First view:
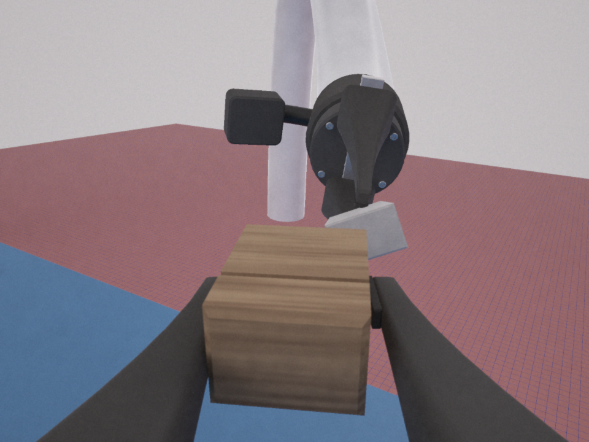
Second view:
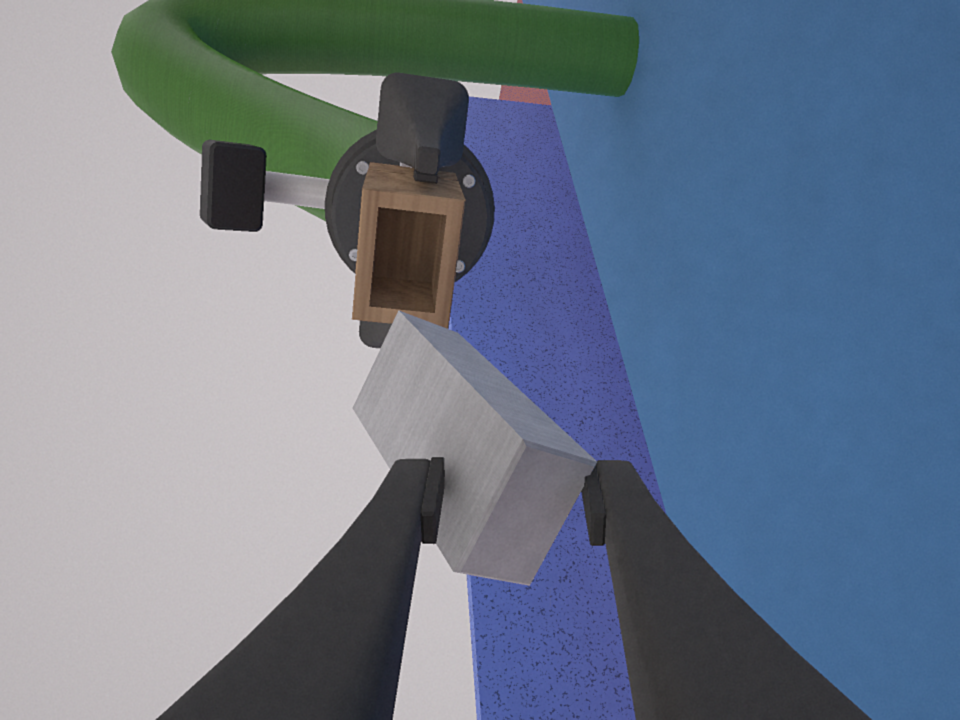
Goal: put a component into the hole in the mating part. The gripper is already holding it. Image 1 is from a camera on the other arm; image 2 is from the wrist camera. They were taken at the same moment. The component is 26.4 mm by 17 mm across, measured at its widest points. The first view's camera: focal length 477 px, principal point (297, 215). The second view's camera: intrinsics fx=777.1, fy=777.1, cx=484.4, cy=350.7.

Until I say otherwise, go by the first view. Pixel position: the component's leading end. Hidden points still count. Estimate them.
(366, 236)
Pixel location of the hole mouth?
(305, 265)
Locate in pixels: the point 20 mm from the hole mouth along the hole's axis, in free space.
(311, 239)
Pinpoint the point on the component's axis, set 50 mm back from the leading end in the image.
(361, 227)
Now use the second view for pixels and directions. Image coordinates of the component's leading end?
(404, 368)
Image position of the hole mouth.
(407, 261)
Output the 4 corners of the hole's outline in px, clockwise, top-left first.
(378, 206), (446, 215), (434, 313), (369, 306)
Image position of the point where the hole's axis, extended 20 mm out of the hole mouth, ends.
(407, 282)
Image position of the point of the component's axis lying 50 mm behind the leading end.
(489, 471)
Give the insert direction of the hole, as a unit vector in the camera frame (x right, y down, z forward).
[-0.09, -0.37, 0.93]
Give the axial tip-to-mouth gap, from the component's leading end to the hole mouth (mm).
27.7 mm
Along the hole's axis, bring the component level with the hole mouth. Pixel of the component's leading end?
(404, 329)
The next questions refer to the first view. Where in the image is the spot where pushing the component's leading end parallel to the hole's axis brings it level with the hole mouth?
(368, 273)
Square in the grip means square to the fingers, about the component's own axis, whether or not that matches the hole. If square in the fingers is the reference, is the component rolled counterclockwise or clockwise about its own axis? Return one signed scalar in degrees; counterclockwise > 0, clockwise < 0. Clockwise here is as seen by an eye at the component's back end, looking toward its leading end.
-30
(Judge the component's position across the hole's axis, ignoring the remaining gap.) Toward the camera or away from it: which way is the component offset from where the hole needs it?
Away
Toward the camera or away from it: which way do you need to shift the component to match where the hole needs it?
Toward
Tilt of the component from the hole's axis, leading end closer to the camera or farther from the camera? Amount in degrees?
Closer, 19°
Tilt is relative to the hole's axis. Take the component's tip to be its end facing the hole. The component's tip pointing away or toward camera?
toward
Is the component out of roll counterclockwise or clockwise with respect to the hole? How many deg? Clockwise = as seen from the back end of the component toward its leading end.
Clockwise, 20°
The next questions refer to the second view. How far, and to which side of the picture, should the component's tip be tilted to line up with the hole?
19° to the right
